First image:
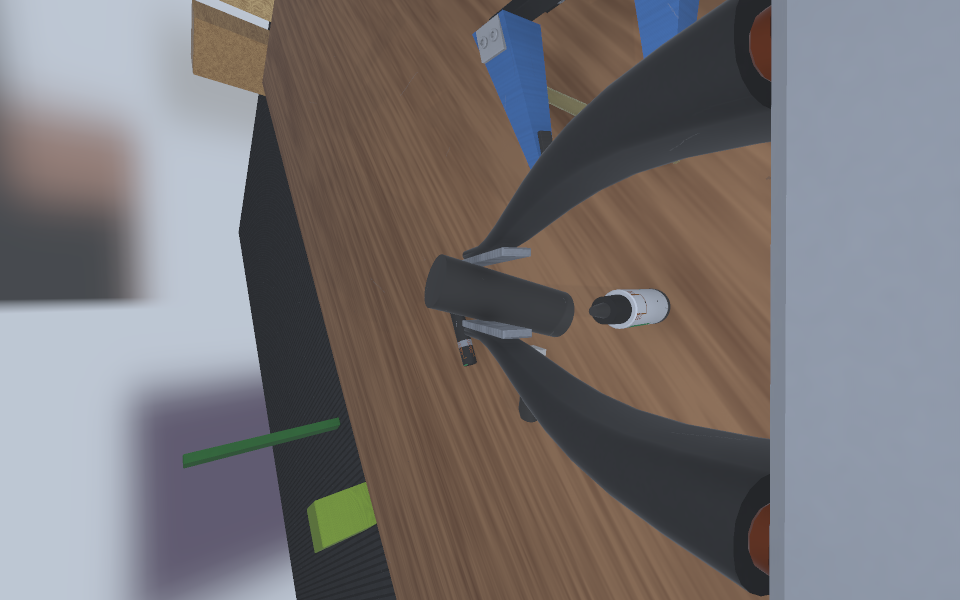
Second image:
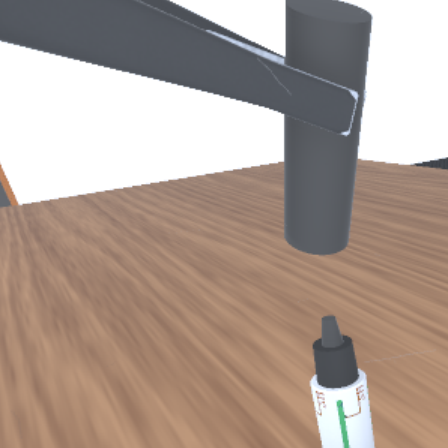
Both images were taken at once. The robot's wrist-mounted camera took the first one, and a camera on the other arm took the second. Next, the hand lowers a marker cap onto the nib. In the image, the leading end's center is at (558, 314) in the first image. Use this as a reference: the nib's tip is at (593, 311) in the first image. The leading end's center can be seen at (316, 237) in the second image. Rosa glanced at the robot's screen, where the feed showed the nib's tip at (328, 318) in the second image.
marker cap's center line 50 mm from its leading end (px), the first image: (442, 282)
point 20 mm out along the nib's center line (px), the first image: (565, 313)
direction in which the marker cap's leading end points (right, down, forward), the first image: [0.87, 0.23, 0.44]
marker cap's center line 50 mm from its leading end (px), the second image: (328, 24)
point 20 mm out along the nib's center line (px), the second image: (318, 253)
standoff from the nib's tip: 24.3 mm
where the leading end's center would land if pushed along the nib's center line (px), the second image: (329, 317)
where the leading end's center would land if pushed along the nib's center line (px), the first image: (592, 311)

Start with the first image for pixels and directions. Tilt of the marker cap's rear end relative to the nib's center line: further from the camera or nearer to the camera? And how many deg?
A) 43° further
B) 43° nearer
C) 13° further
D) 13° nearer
C

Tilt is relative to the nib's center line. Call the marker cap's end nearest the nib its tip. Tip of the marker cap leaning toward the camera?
Yes
